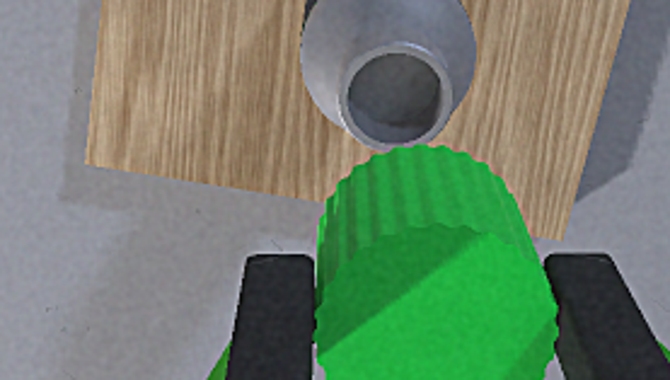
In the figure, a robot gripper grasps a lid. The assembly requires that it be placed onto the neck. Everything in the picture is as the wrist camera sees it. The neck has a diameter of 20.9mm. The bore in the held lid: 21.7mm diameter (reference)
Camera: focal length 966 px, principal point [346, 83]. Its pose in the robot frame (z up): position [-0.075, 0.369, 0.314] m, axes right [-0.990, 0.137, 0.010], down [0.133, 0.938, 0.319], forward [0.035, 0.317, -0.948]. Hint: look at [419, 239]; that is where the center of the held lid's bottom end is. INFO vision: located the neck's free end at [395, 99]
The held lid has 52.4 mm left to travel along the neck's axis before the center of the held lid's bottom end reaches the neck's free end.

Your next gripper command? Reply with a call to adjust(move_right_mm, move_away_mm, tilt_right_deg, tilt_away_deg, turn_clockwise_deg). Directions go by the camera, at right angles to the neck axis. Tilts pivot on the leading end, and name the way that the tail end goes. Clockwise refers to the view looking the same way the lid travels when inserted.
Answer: adjust(0.0, 0.0, 0, 0, 0)
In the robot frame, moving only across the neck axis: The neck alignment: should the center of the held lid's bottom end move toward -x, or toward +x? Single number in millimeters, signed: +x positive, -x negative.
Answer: 0.0
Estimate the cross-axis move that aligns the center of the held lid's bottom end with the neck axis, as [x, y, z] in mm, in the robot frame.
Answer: [0.0, 0.0, 0.0]
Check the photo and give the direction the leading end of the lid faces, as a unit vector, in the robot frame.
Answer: [0.00, 0.00, -1.00]
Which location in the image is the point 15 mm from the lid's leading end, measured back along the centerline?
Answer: [430, 302]
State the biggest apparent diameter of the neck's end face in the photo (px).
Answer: 114 px
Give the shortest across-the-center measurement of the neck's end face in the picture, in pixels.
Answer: 106 px
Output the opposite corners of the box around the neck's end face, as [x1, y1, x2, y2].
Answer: [339, 44, 452, 151]
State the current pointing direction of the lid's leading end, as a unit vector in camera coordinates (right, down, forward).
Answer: [-0.01, -0.32, 0.95]
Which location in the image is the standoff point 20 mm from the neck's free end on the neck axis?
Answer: [402, 141]
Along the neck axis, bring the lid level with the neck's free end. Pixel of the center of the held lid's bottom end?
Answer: [395, 99]
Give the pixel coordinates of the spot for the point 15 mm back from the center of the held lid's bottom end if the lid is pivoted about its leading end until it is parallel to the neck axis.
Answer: [431, 303]
